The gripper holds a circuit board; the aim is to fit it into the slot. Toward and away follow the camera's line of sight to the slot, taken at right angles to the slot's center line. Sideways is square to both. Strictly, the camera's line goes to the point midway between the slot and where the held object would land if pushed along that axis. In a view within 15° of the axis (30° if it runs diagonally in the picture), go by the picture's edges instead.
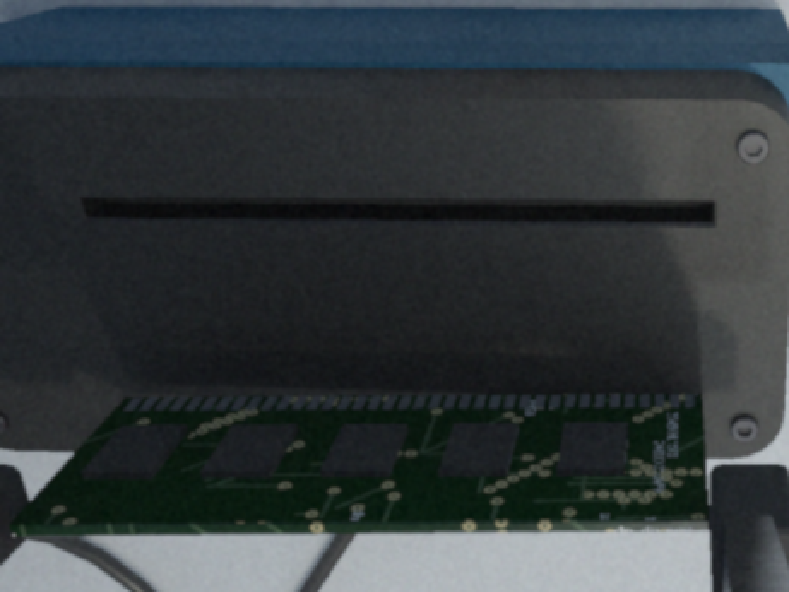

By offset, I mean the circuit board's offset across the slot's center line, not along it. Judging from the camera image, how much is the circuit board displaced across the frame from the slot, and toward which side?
13.1 mm toward the right
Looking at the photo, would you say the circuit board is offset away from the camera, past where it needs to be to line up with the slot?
Yes
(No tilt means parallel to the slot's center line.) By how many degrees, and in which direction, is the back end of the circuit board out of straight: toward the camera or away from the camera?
3.6°, toward the camera
